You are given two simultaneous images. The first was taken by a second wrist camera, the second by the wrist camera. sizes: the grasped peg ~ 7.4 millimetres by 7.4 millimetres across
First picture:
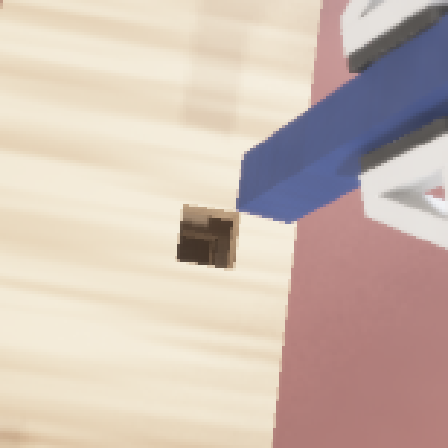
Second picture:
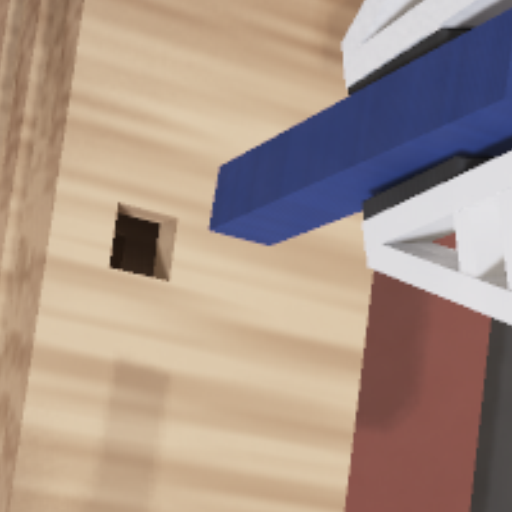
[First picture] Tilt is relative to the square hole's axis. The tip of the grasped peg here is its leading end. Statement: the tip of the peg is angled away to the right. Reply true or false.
false
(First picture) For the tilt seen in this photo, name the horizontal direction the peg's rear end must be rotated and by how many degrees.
Left, 7.9°
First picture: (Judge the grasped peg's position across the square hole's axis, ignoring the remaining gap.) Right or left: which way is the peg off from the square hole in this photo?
It's off to the right.
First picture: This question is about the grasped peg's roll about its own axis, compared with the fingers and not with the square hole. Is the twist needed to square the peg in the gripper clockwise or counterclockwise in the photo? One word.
counterclockwise
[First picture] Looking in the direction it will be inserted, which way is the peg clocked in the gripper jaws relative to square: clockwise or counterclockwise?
Clockwise
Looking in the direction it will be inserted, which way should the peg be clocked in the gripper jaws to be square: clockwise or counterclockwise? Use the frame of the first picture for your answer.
Counterclockwise
